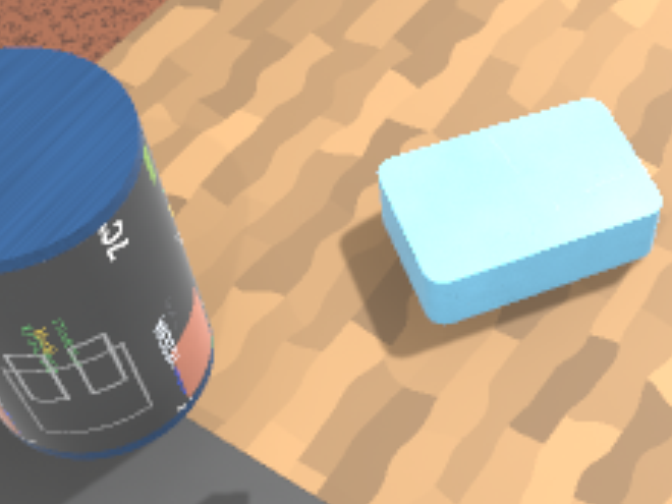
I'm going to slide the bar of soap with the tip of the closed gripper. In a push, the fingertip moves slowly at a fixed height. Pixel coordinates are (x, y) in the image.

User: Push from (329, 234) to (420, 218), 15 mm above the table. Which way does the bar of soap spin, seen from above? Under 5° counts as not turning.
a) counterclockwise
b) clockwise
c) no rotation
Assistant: c
